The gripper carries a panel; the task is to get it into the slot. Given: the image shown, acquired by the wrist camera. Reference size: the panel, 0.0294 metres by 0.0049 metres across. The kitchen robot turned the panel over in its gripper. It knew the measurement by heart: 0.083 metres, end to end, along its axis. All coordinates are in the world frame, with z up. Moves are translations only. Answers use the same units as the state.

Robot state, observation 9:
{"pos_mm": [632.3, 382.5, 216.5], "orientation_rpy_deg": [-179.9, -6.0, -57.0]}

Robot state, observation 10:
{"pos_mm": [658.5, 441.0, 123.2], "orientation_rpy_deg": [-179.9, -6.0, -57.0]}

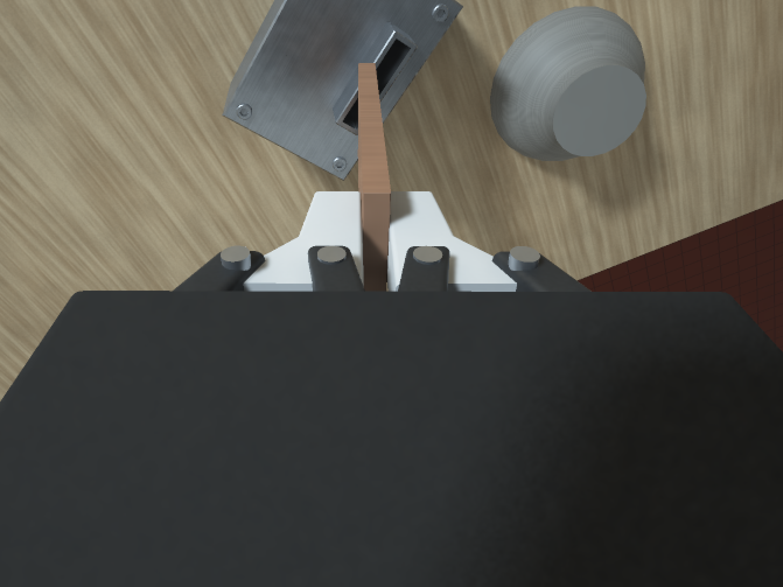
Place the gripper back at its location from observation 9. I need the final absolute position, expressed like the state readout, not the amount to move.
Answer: [632.3, 382.5, 216.5]
